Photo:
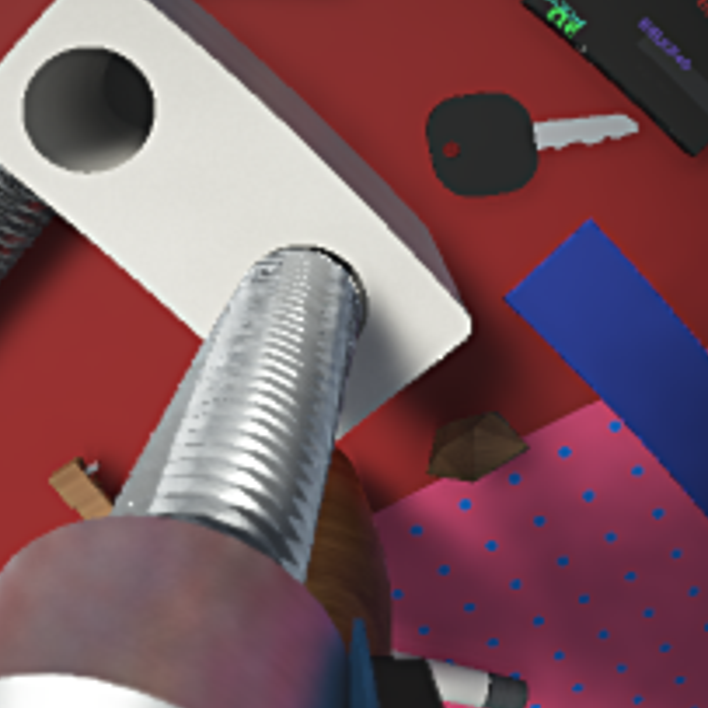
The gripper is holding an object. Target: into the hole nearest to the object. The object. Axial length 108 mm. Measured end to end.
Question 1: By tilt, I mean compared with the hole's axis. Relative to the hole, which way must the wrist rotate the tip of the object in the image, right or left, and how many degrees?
Left, 6 degrees

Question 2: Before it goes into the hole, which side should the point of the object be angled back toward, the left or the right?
It should be angled back toward the left.

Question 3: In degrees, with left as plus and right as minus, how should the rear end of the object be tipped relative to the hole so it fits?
-6°

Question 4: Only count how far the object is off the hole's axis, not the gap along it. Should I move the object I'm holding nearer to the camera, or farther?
I should move it farther.

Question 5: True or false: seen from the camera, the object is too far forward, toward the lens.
True

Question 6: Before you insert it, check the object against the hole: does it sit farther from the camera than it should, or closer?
Closer

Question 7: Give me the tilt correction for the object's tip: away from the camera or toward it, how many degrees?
Away from the camera, 3°
